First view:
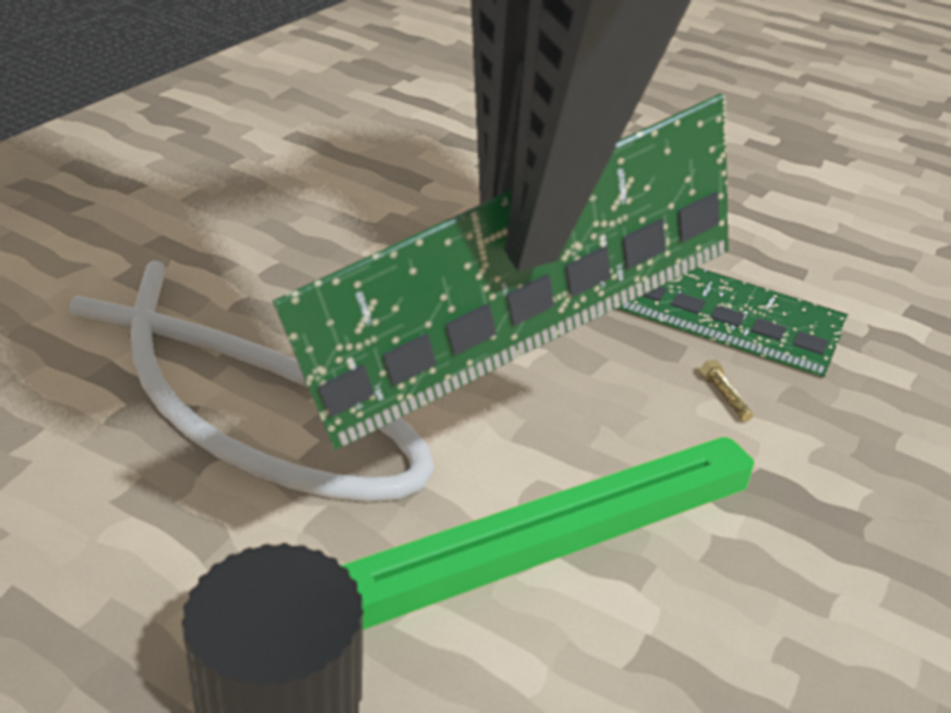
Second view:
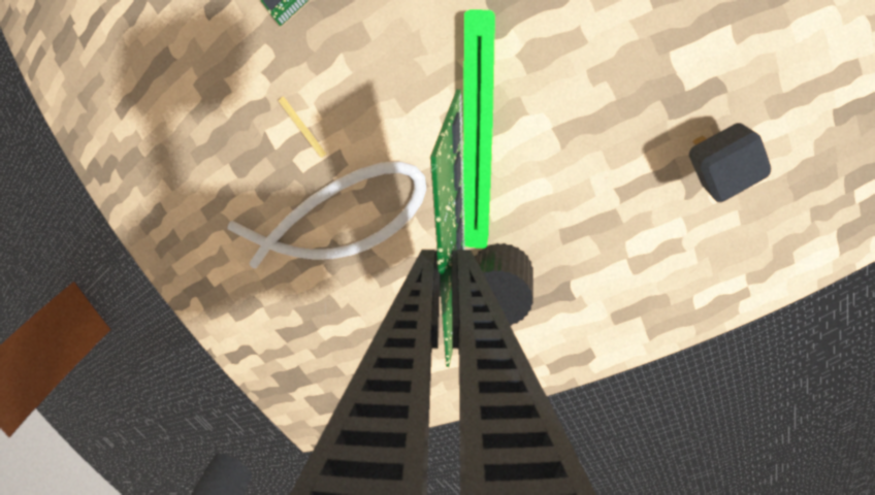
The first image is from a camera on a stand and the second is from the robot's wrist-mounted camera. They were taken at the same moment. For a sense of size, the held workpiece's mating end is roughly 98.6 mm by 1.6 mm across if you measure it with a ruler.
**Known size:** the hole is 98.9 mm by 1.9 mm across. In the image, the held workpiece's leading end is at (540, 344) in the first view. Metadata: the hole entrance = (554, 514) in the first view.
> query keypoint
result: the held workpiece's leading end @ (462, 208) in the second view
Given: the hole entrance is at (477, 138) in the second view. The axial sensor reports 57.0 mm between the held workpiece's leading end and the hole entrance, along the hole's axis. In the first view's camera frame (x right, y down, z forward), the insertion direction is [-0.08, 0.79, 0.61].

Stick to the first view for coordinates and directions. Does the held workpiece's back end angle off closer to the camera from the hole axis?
yes

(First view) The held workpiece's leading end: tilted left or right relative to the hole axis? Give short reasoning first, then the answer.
Leading end at (540, 344)
30 mm back along its center line: (518, 233)
If it were straight, that would be at (556, 223)
The difference has a component of 35.7 px left
At about 5.08 px/mm, that's 35.7 / 5.08 = 7.0 mm
Its back end leans asin(7.0 / 30) = 13° that way, so its leading end points right
Answer: right

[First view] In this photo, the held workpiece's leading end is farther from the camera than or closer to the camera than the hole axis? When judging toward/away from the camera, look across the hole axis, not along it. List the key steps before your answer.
The first view: leading end at (540, 344), hole at (554, 514)
The second view: leading end at (462, 208), hole at (477, 138)
Let g be the gap along the axis, d the offset away from the first view's camera, and s the offset to the right in the first view
s ≈ -9.2 mm
In the first view it looks 35.3 mm out along the axis: 0.71 g + 0.71 d + 0.02 s = 35.3
In the second view it looks 3.5 mm across the axis (right is positive): -0.95 d + 0.32 s = 3.5
Solving: g = 56.8 mm, d = -6.8 mm
Answer: closer

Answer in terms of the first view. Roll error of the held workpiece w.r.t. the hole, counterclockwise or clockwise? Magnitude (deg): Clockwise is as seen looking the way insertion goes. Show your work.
Across its leading end, its midline runs from (345, 443) to (717, 254)
Matched to the hole, that would run from (346, 444) to (716, 253)
So it's rolled about 1° clockwise
Answer: 1 degree clockwise
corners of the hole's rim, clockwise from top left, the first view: (381, 571), (699, 461), (704, 465), (384, 577)
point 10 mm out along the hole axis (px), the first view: (559, 486)
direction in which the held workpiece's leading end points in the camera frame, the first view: [0.18, 0.71, 0.68]
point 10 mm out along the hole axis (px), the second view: (475, 144)
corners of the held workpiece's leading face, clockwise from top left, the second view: (456, 95), (461, 96), (465, 288), (461, 288)
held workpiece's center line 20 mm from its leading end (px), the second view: (452, 245)
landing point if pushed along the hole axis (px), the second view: (476, 161)
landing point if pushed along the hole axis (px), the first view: (514, 528)
